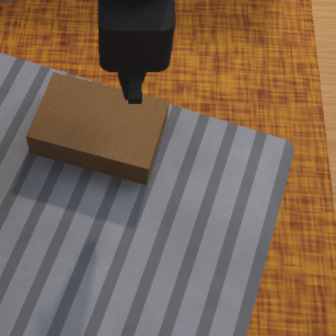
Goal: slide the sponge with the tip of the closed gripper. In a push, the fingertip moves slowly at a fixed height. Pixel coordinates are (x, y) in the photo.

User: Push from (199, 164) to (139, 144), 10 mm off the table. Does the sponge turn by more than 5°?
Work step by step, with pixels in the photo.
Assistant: In the photo, it goes mostly left.
The center of mass is at (99, 127).
The push's line passes through the center of mass.
Pushing left, through the center of mass, slides it with almost no turn.
Answer: No.
